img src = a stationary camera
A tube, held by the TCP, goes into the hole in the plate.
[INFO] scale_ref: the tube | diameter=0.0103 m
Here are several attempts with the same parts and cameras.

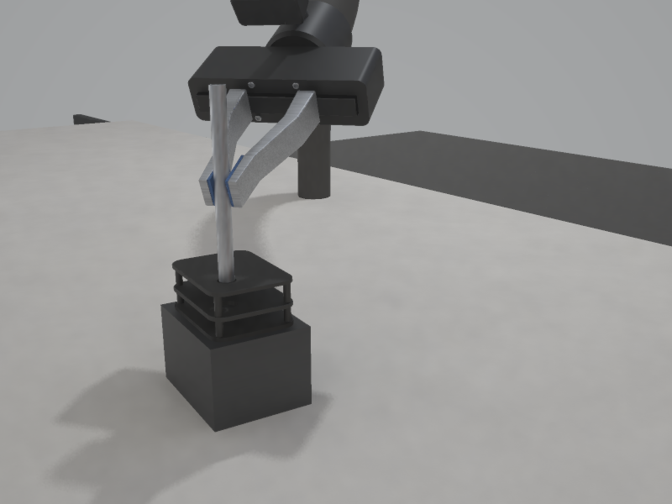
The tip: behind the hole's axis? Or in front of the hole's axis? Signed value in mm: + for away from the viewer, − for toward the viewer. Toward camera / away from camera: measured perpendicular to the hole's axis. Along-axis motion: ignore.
0.1

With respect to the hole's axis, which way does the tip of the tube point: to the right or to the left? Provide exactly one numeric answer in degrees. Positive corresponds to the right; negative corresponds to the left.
0

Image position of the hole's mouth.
(226, 280)

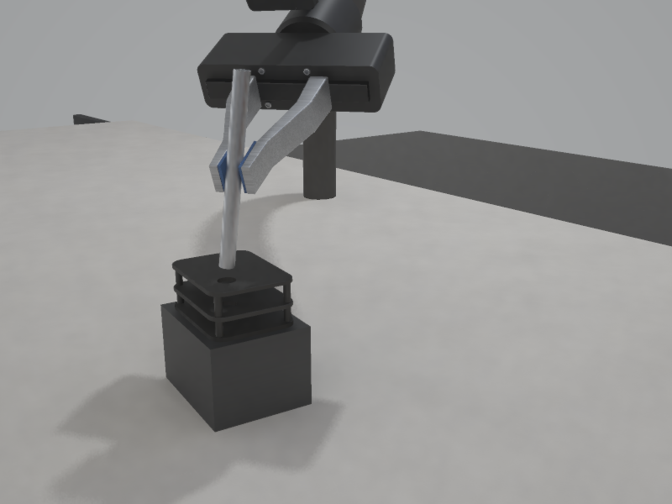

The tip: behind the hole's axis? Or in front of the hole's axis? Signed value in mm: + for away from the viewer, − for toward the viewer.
-1.5

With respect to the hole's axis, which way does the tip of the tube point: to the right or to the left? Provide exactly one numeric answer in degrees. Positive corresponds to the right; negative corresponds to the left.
-7

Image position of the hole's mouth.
(226, 280)

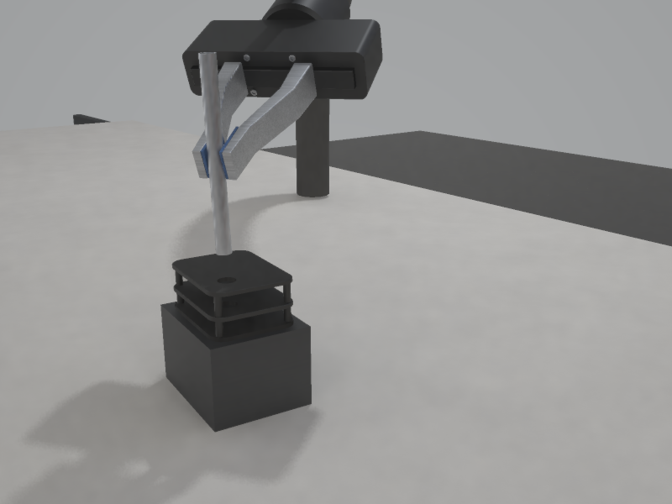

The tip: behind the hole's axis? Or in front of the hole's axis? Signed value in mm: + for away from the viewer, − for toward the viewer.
-2.1

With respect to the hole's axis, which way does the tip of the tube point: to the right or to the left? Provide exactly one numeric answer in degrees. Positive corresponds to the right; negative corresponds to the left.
2

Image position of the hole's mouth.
(226, 280)

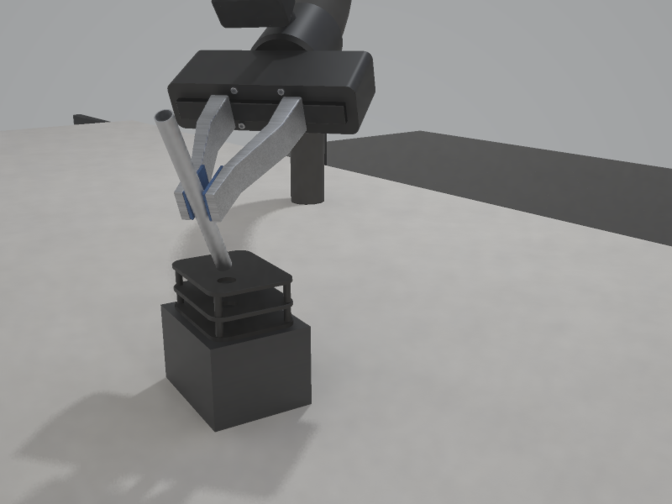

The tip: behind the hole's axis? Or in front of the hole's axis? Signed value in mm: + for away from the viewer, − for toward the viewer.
-2.6

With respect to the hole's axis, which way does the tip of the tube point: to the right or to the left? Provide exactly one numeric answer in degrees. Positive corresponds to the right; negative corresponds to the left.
13

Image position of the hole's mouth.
(226, 280)

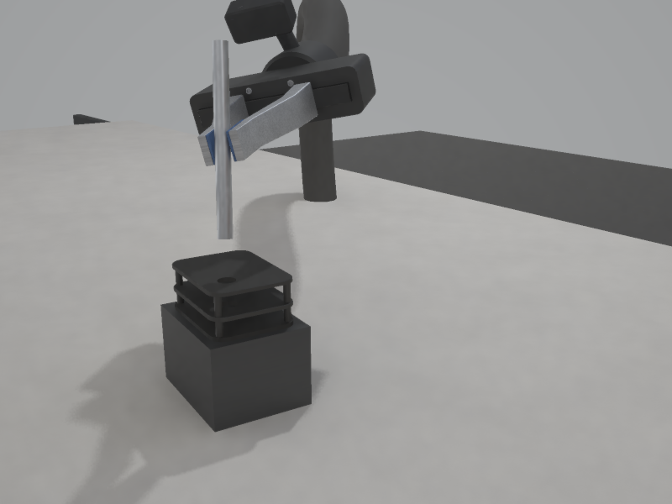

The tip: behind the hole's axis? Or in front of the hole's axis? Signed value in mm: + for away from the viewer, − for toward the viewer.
6.9

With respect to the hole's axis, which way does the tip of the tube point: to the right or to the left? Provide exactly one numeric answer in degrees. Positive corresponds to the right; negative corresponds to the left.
-1

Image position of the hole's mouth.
(226, 280)

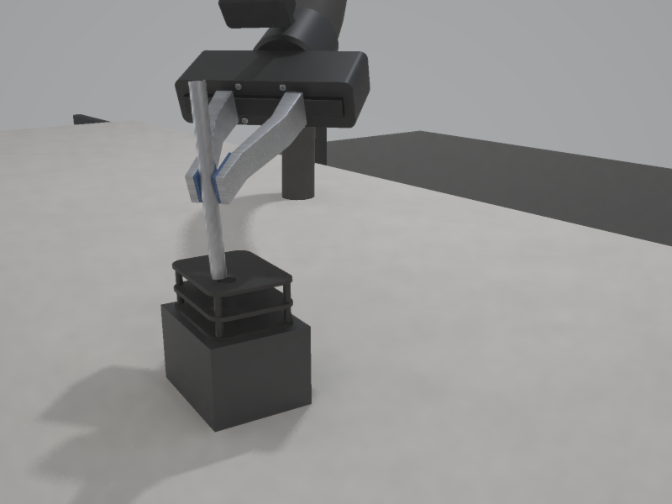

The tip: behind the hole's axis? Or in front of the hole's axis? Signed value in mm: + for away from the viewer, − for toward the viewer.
-0.5

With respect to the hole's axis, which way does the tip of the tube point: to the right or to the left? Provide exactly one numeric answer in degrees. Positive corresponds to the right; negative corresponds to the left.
3

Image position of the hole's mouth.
(226, 280)

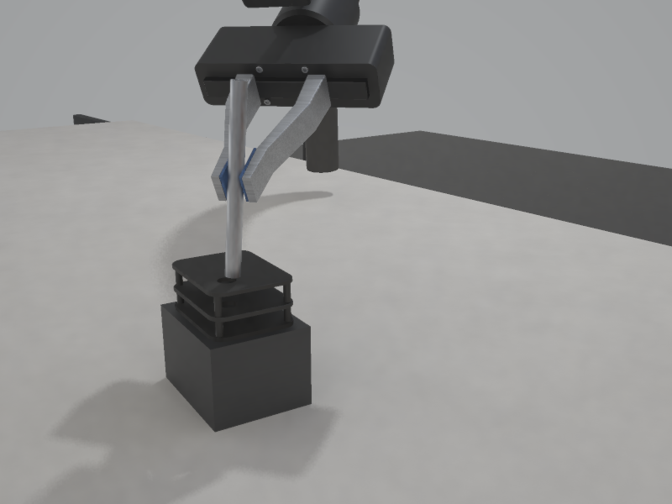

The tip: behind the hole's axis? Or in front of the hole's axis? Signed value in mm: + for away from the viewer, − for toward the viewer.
-1.8

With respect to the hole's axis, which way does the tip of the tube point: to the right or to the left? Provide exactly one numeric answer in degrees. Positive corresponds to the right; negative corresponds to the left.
-4

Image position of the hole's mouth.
(226, 280)

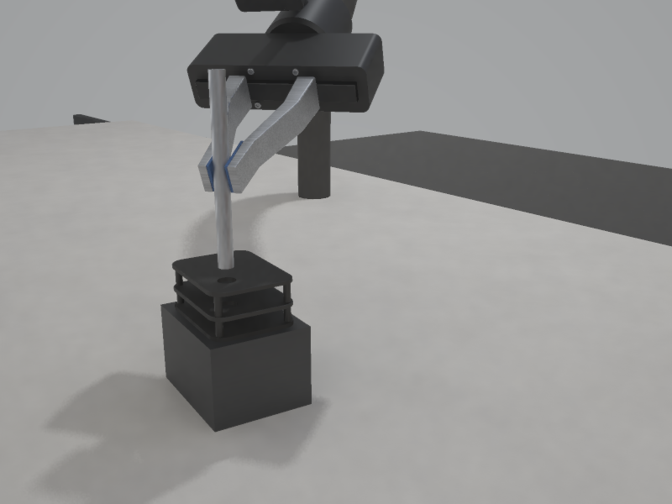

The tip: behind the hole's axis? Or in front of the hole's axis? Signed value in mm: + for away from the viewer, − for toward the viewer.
0.0

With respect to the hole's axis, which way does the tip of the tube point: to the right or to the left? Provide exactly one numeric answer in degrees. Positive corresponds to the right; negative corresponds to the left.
0

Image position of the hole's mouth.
(226, 280)
